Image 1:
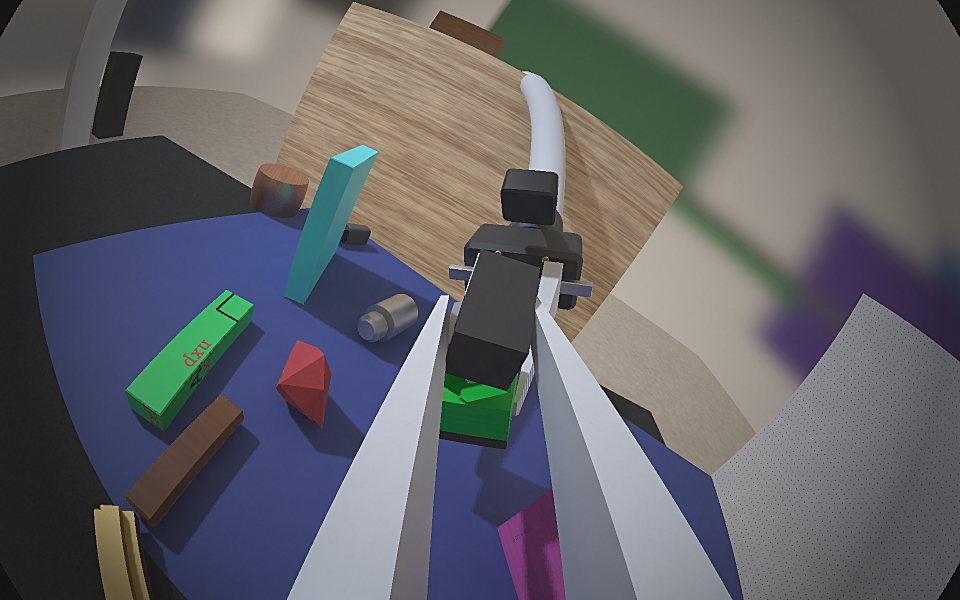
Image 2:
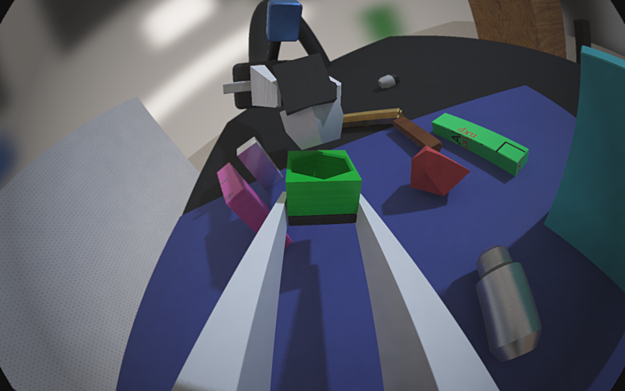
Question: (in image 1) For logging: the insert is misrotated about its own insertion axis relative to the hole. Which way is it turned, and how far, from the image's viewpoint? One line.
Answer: counterclockwise 2 degrees

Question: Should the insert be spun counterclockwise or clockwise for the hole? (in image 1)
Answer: Clockwise

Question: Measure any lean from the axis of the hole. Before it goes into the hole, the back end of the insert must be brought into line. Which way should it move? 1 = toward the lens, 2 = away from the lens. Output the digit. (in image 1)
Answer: 2

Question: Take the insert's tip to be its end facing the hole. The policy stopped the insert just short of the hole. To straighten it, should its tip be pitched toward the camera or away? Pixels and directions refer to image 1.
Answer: Its tip should be pitched toward the camera.

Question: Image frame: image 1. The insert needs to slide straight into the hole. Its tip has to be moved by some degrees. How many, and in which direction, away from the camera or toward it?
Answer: 22 degrees, toward the camera.

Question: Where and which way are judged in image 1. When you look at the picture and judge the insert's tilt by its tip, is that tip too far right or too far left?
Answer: The tip is too far left.

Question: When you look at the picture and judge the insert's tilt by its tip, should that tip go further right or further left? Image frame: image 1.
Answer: The tip should go further right.

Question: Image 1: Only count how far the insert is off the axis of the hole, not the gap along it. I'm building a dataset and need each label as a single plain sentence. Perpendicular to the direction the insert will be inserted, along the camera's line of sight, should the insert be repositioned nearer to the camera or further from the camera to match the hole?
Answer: It should be repositioned further from the camera.

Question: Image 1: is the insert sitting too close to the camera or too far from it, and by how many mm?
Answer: too close to the camera, 3 mm
